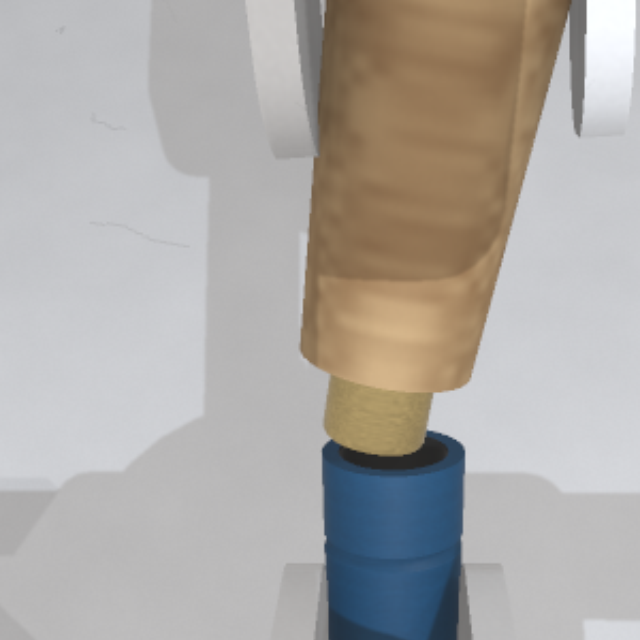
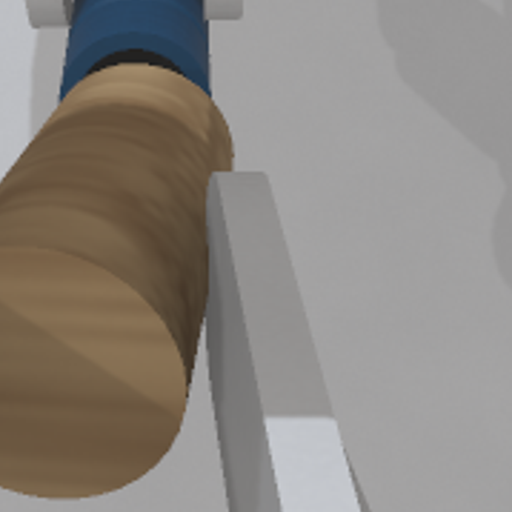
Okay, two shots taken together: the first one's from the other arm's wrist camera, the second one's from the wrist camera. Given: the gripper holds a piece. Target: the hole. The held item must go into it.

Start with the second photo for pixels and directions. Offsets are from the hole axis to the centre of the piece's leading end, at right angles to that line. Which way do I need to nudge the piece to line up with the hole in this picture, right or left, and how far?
Left, 3 mm

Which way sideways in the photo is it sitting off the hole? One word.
right

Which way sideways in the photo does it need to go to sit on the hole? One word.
left

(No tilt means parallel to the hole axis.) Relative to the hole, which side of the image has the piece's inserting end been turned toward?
Right

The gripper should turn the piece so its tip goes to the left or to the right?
So the tip goes to the left.

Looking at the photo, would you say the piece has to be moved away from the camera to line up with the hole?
No
